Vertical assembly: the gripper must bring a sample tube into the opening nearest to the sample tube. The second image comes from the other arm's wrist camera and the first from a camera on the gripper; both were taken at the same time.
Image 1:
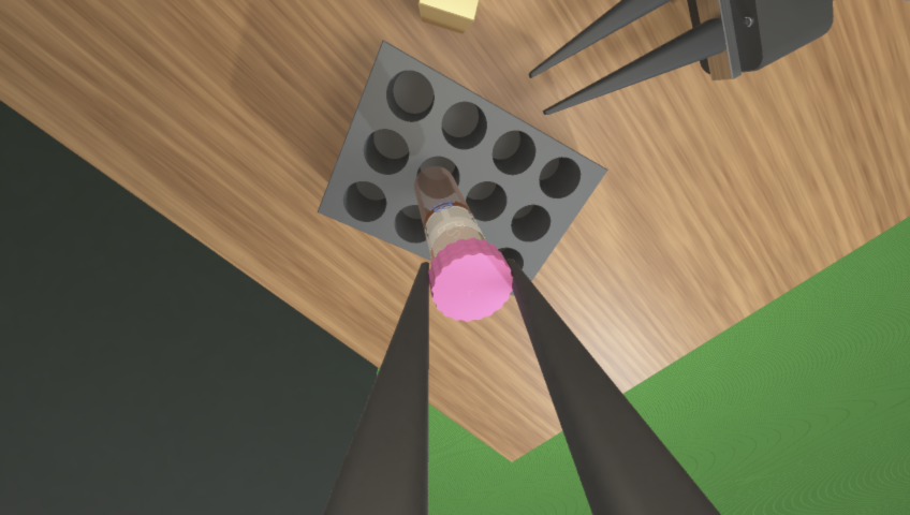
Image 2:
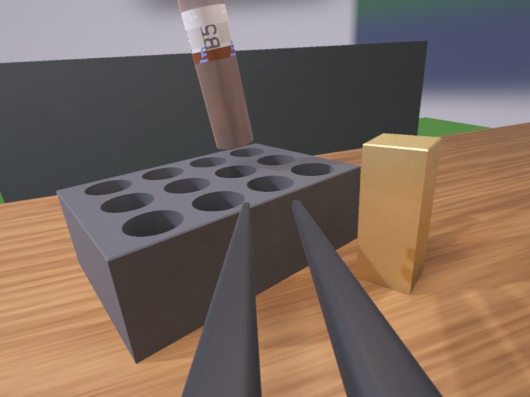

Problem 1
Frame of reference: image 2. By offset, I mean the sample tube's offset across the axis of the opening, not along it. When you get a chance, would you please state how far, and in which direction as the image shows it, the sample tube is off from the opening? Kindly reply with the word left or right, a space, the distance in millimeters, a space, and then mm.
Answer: right 1.6 mm

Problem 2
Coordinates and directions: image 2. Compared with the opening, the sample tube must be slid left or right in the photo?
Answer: Left

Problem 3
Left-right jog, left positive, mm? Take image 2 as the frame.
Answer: 1.6 mm

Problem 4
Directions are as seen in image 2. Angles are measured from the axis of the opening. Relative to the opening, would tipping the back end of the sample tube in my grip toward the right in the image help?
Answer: Yes

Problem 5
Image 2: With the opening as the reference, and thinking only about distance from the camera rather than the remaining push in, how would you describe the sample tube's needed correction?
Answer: Closer to the camera

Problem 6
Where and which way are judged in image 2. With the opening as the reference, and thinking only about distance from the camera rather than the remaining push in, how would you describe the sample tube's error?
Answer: Further from the camera than the target

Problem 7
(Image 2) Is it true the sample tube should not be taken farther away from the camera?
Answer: Yes

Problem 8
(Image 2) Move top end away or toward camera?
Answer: away

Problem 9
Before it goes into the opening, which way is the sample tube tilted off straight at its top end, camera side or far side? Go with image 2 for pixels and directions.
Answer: Camera side

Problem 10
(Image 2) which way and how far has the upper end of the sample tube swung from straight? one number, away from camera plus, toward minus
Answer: -4°
